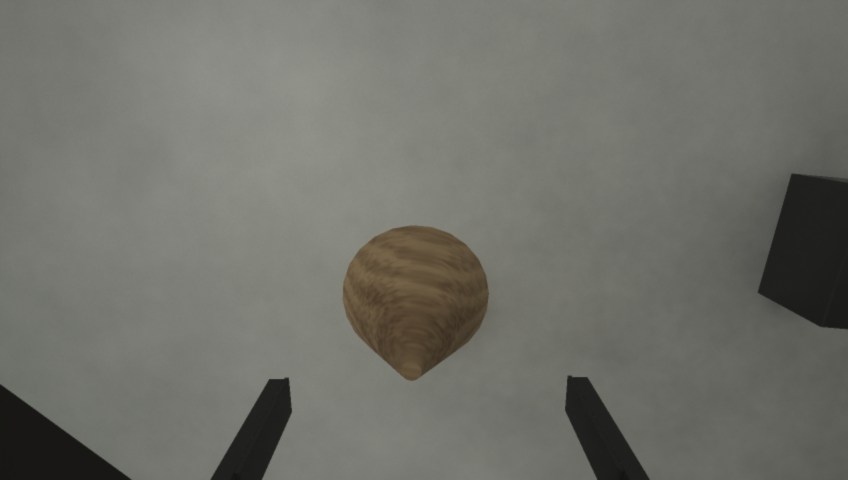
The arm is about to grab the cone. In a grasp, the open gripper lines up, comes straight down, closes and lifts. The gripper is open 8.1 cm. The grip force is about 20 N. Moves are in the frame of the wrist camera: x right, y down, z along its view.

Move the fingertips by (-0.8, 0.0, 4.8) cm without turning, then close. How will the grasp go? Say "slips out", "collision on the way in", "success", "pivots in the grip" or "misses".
success

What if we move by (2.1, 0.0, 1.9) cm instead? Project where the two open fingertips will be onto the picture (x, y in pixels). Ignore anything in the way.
(370, 376) and (613, 374)

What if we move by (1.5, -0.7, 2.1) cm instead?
(353, 354) and (593, 353)

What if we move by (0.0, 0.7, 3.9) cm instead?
(319, 379) and (535, 377)

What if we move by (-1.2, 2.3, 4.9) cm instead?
(293, 412) and (497, 410)
